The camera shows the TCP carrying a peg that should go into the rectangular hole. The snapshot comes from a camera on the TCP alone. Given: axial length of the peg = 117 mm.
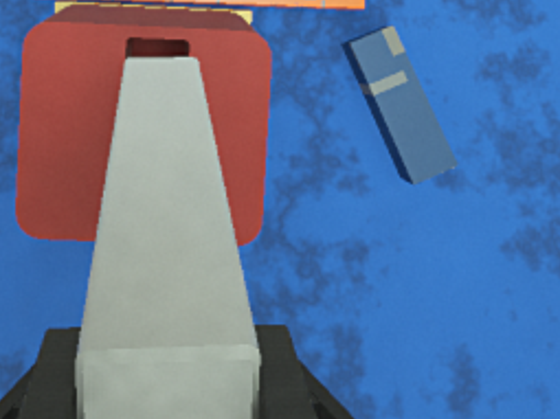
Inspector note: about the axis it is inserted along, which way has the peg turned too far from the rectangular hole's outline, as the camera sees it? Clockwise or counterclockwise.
counterclockwise

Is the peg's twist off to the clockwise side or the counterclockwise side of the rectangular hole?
counterclockwise

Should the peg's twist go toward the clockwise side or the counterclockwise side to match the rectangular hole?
clockwise

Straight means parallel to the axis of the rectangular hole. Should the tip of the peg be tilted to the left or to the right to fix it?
The tip should be tilted to the right.

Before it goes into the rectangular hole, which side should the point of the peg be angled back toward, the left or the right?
It should be angled back toward the right.

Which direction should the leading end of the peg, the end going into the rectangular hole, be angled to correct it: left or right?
right

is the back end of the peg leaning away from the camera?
yes

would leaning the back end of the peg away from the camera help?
no

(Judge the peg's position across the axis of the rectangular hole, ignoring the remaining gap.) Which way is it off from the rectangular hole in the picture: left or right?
Right
